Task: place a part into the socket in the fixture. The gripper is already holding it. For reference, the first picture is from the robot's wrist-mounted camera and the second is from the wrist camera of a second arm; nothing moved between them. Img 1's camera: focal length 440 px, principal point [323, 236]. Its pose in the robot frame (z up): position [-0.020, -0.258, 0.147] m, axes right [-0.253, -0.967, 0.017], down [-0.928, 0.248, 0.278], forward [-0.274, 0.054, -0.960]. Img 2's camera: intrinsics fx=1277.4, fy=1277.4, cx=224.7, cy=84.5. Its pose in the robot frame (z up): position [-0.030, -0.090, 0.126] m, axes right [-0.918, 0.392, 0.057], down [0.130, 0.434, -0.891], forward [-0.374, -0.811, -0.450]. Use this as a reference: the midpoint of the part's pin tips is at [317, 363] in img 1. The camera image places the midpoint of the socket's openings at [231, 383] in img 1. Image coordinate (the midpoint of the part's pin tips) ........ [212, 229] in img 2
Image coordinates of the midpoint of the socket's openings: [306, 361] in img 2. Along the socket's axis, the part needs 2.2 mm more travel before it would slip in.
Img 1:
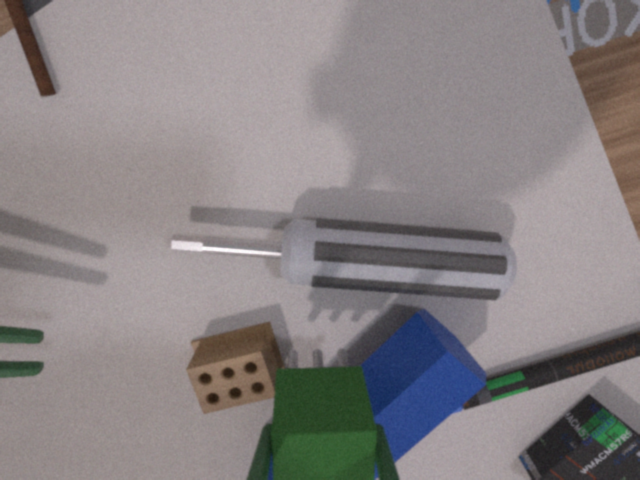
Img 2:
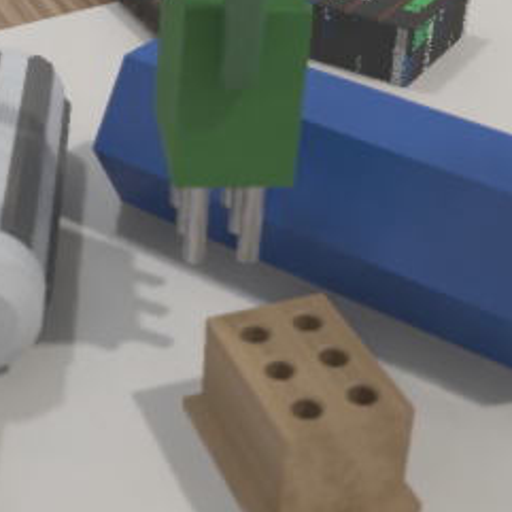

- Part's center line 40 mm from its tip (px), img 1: [324, 459]
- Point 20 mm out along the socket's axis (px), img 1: [219, 424]
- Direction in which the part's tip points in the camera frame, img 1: [-0.05, -0.31, 0.95]
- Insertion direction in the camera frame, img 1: [-0.02, -0.28, 0.96]
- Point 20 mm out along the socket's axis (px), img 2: [319, 235]
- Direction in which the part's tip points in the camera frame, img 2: [-0.08, 0.91, 0.41]
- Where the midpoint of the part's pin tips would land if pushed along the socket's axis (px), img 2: [211, 241]
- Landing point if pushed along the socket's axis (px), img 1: [317, 360]
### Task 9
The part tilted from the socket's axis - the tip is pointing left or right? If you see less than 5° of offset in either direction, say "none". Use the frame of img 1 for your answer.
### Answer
none
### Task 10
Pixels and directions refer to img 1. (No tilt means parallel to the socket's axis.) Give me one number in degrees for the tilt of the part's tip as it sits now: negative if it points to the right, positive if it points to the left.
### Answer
+2°
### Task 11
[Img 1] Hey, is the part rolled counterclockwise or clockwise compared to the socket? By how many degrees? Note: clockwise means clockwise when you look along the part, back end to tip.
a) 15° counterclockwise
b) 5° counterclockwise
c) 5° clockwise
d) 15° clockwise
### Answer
d
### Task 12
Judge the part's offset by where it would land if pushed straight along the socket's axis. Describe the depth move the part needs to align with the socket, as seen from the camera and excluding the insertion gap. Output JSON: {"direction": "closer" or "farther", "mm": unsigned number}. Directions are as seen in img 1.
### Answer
{"direction": "farther", "mm": 13.4}
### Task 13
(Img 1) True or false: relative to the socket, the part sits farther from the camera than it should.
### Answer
False
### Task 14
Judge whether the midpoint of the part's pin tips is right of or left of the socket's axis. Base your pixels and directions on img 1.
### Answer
Right
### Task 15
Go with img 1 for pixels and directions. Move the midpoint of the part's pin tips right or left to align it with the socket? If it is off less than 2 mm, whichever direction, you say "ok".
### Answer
Left
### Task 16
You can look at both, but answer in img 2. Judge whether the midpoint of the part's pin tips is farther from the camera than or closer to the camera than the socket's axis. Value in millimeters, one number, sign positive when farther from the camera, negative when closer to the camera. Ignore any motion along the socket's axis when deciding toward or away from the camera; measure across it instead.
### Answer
26.5
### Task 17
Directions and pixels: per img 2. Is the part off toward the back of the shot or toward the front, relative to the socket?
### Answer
Toward the back
